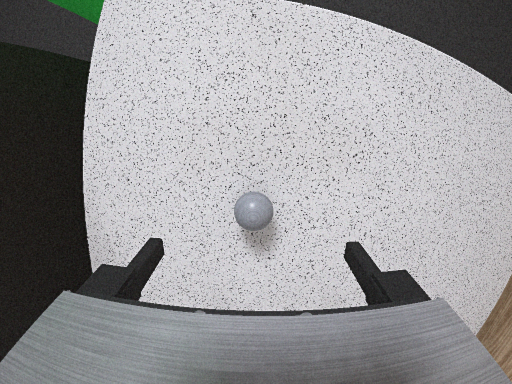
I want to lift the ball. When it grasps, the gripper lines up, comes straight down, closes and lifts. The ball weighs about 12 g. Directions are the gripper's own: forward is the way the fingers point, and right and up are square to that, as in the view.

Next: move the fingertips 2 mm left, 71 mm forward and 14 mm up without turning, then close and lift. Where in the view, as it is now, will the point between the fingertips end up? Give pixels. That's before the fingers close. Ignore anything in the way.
(252, 191)

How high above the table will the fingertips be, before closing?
20 mm

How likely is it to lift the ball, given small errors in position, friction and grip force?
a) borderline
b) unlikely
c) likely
b

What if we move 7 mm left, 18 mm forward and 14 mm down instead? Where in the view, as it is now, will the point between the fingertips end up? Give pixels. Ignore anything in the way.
(243, 256)

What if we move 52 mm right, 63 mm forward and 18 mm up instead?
(321, 191)
